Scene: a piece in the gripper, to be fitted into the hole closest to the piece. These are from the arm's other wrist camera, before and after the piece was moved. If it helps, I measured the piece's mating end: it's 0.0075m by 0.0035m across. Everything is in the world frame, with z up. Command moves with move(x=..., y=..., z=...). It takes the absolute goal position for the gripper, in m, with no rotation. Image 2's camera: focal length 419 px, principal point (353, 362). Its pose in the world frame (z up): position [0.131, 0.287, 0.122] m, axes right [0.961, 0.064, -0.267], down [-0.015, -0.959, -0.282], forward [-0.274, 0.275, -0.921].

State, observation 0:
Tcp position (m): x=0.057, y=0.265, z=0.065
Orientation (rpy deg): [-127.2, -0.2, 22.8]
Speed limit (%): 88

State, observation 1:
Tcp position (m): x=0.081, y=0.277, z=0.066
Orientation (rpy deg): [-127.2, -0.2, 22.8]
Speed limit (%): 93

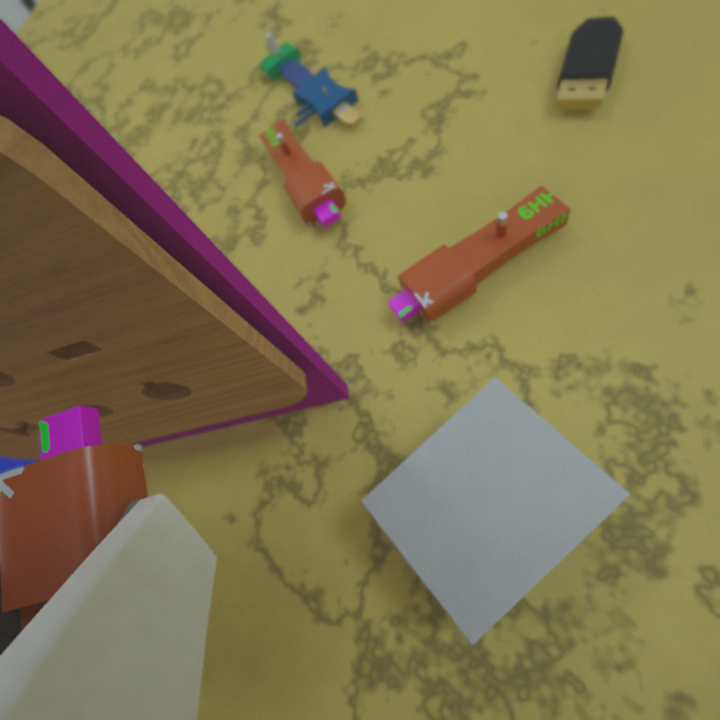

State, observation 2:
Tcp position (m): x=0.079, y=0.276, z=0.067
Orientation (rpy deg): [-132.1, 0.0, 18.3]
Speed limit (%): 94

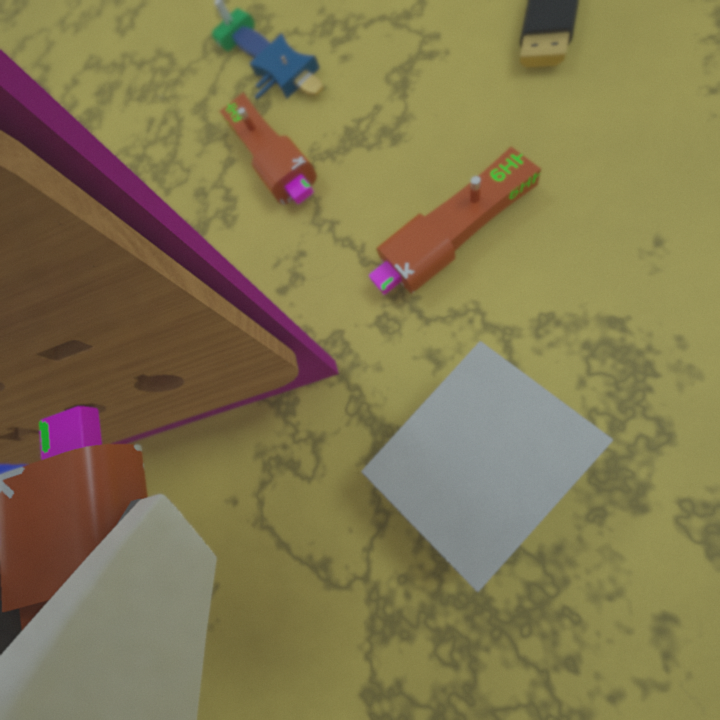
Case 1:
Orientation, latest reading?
[-132.1, 0.0, 18.3]
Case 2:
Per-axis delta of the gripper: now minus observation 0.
x=0.022, y=0.011, z=0.002
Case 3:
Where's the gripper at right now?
x=0.079, y=0.276, z=0.067
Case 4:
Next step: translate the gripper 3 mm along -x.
move(x=0.076, y=0.276, z=0.067)
